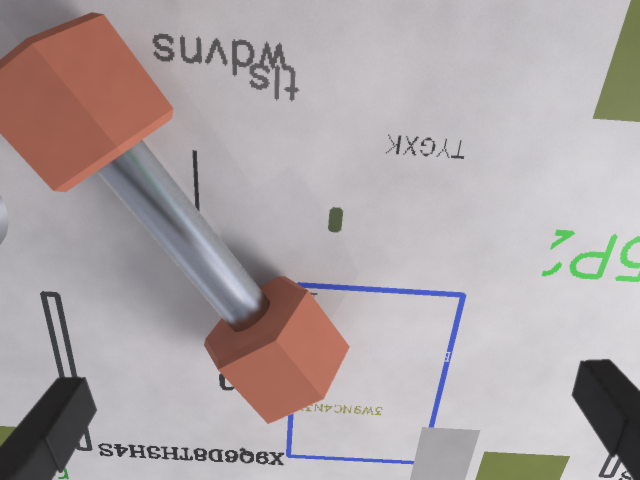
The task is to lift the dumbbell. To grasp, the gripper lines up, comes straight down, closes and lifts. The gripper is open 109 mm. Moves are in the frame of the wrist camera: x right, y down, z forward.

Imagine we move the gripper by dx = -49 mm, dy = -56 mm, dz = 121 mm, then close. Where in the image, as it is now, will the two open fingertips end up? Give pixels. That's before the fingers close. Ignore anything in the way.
(113, 196) and (336, 187)

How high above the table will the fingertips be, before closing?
17 mm

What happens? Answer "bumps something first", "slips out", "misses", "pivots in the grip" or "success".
pivots in the grip

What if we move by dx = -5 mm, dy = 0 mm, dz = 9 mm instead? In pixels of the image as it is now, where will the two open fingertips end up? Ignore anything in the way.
(88, 381) and (532, 366)

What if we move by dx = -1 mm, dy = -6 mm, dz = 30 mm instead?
(137, 340) and (514, 327)

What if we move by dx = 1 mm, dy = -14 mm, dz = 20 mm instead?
(131, 316) and (539, 301)
